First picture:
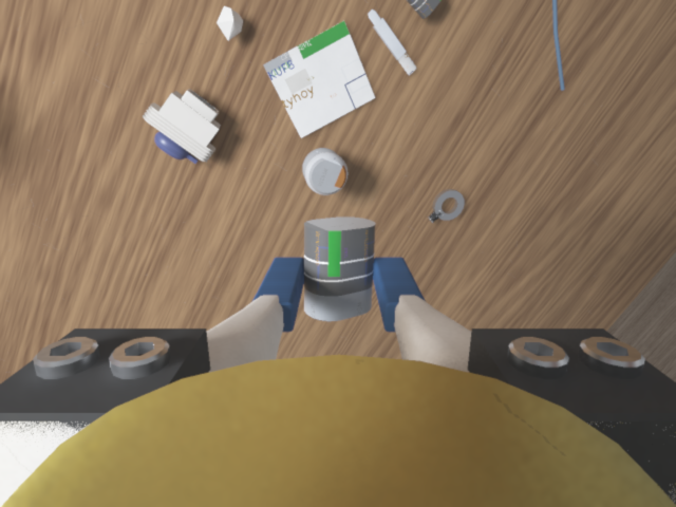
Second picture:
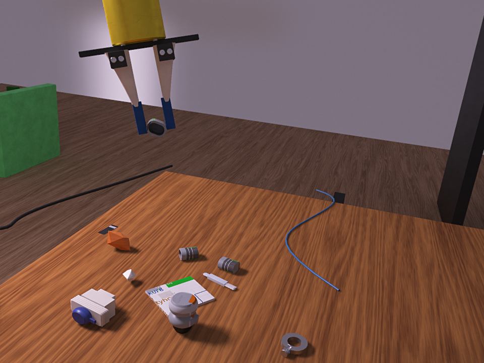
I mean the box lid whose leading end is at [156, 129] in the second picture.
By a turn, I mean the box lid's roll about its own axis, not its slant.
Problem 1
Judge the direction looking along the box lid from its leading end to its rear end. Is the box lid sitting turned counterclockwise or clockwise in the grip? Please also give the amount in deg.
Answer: 31° clockwise

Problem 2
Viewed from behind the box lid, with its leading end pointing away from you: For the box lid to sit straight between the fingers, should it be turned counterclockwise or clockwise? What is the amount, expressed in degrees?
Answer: 31° clockwise

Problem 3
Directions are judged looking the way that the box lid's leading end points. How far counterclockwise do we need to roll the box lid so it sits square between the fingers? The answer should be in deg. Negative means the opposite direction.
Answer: -31
